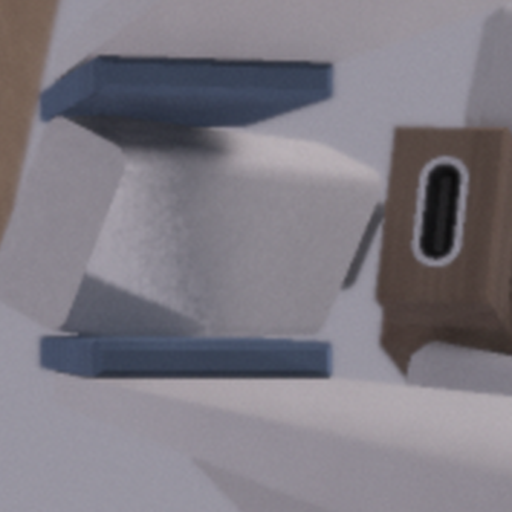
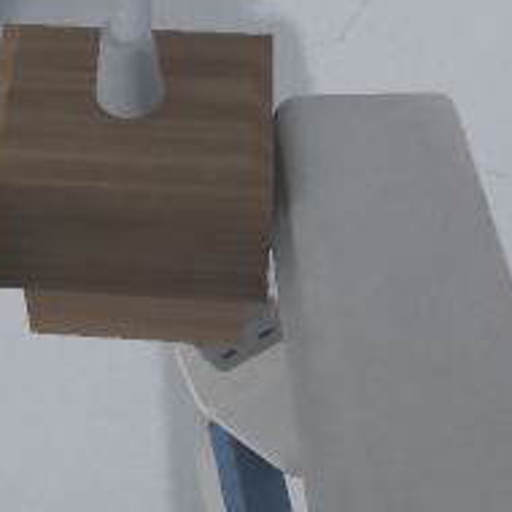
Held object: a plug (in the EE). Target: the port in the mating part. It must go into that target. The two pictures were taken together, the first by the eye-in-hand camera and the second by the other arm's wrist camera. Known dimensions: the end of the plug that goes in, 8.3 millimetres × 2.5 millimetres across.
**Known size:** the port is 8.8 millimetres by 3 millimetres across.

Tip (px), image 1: (358, 242)
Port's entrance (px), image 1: (440, 211)
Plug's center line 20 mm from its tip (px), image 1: (230, 234)
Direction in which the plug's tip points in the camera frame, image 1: [0.55, 0.00, 0.84]
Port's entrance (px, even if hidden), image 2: (140, 281)
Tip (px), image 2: (230, 320)
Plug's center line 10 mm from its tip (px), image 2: (262, 351)
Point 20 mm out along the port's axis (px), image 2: (147, 400)
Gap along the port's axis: 11.7 mm
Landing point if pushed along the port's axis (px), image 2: (232, 246)
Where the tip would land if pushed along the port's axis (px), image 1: (390, 287)
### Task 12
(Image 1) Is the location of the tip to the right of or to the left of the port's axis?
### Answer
Left
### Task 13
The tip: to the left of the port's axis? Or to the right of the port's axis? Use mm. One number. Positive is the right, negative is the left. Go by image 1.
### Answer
-4.6
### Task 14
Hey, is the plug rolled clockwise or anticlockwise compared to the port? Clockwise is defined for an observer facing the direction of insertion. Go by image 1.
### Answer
Clockwise
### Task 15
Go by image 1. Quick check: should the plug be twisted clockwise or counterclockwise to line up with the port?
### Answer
counterclockwise
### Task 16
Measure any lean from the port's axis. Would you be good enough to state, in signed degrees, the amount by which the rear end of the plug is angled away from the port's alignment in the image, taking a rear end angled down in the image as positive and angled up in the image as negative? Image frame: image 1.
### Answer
+15°
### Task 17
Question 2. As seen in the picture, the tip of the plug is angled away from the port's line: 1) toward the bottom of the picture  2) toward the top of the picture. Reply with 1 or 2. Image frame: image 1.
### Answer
2
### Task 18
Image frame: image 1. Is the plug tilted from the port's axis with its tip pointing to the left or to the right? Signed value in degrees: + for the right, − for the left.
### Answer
15
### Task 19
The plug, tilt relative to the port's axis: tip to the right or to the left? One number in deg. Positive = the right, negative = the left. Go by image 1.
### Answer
15
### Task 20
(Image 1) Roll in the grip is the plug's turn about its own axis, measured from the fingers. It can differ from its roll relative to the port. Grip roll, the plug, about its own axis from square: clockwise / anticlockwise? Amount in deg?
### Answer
25° clockwise
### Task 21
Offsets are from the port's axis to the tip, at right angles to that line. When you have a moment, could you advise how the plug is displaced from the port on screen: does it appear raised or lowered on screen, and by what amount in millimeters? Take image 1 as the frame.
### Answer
Lowered, 6.4 mm
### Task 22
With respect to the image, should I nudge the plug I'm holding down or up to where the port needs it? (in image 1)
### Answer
up
